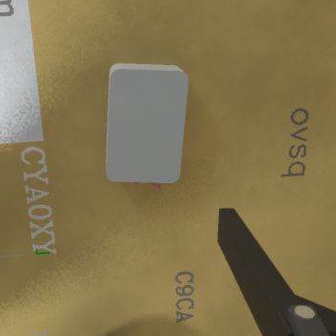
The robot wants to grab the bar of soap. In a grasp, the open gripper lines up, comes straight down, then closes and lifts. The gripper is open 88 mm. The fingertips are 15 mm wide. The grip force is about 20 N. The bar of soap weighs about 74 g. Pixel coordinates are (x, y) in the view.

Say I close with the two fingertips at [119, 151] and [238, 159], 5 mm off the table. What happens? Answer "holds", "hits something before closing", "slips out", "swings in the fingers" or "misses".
hits something before closing
